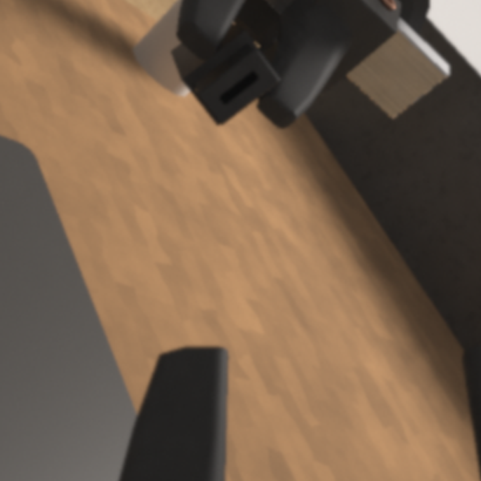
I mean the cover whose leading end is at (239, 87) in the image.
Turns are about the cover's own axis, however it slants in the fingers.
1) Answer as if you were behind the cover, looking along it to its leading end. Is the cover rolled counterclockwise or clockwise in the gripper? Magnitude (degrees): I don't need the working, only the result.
11° counterclockwise
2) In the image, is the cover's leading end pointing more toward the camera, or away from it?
Toward
